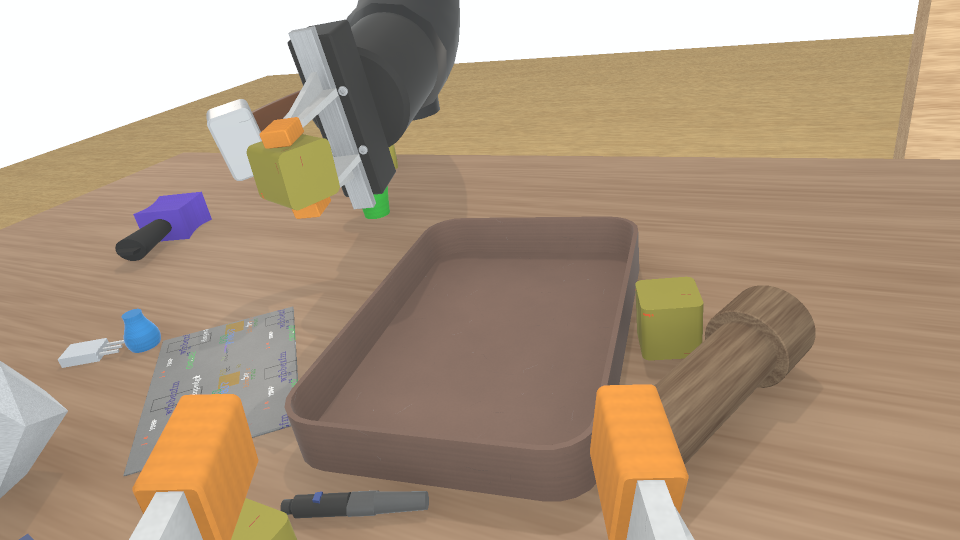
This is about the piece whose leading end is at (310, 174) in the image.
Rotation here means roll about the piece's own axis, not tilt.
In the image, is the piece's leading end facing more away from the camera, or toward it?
Toward
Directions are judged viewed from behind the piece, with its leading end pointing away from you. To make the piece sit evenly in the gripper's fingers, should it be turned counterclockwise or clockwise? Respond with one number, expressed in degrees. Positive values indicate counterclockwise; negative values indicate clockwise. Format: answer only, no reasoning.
-7.6
